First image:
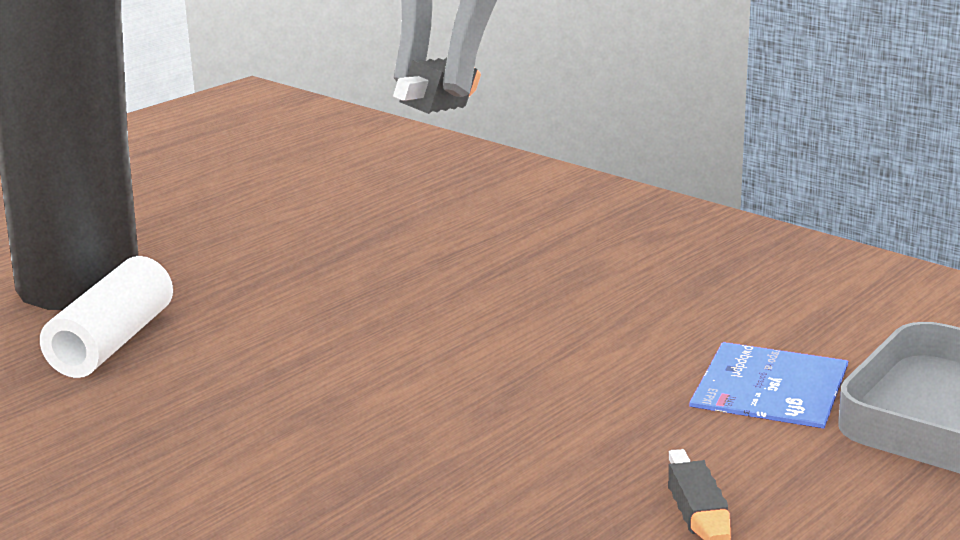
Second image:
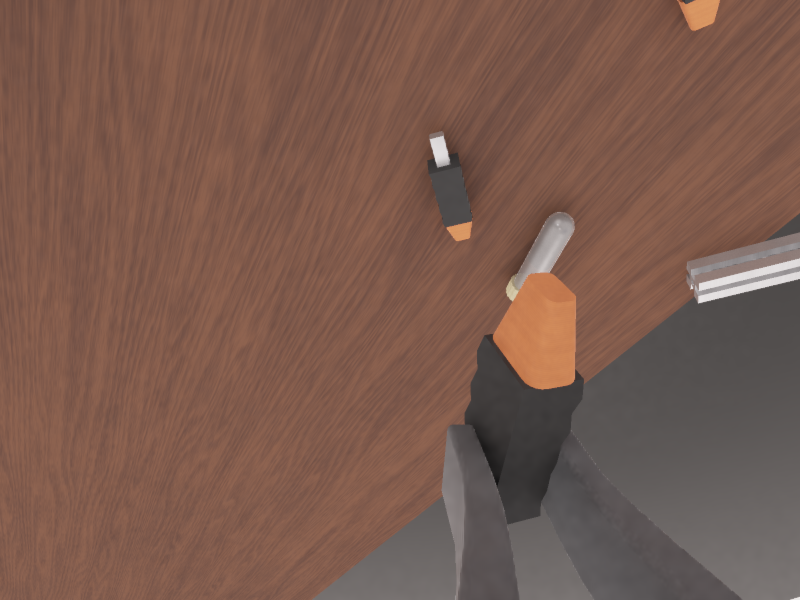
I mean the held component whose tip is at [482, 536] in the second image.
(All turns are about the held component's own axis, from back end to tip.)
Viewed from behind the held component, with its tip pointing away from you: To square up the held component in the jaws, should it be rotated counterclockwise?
No

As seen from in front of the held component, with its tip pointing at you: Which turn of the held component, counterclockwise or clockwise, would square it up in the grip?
Counterclockwise
